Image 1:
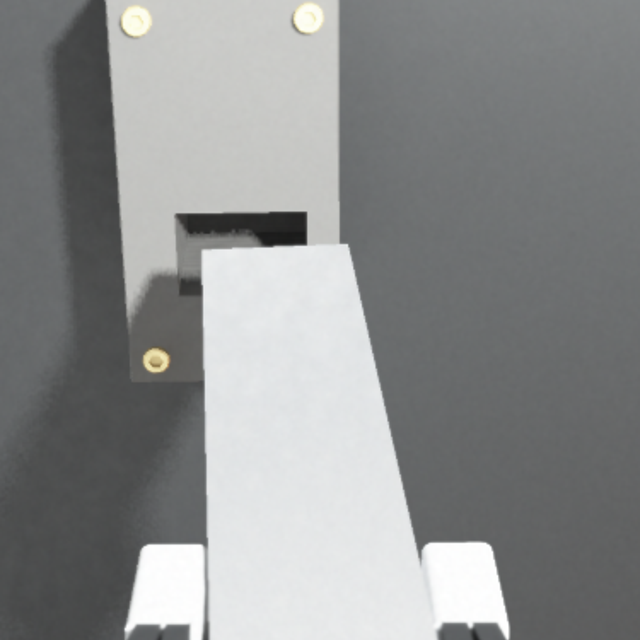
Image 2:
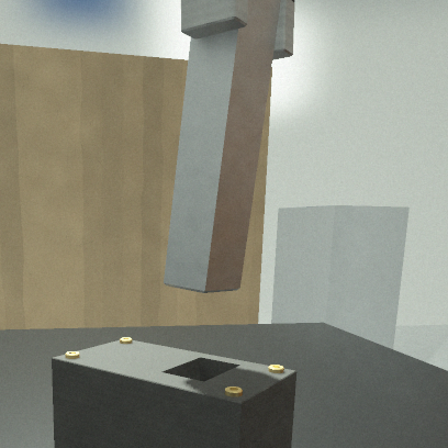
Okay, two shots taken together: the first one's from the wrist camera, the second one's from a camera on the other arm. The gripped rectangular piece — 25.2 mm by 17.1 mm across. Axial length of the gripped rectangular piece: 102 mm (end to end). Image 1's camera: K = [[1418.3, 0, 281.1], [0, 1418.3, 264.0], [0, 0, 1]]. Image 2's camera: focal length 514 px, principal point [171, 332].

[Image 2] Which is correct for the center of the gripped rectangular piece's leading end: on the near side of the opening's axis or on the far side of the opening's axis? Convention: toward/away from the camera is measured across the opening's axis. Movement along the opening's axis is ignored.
Far side

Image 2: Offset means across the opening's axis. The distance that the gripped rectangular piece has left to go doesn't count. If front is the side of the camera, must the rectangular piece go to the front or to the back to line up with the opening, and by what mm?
To the front, 8.3 mm.

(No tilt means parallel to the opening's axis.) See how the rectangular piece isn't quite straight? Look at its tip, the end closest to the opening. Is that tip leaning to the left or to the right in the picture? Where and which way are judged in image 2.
Left

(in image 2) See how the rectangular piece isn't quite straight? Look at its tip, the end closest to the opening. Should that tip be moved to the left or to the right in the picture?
Right

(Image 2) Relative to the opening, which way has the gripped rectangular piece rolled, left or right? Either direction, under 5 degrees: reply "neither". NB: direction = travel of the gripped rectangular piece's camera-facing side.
neither

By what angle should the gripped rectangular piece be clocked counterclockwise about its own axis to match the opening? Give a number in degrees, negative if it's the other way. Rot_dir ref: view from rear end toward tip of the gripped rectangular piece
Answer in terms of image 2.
0
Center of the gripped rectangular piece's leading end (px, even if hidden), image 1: [275, 288]
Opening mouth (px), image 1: [242, 254]
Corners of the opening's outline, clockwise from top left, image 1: [174, 213], [307, 211], [308, 293], [178, 296]
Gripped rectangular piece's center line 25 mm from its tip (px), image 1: [284, 361]
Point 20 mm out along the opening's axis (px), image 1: [239, 296]
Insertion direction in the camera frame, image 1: [0.00, -0.39, 0.92]
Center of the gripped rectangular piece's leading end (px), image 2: [202, 288]
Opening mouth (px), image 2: [202, 368]
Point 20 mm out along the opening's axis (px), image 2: [203, 313]
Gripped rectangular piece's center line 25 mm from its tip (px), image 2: [211, 217]
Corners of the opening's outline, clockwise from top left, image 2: [161, 372], [200, 357], [240, 365], [204, 381]
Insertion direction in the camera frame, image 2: [-0.02, 0.98, 0.21]
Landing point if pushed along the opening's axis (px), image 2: [200, 362]
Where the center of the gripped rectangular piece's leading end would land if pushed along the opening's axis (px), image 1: [275, 230]

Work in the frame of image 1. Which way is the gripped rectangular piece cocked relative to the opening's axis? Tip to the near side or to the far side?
Near side

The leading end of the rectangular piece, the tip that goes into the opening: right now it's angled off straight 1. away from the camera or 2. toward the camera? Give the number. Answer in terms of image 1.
2
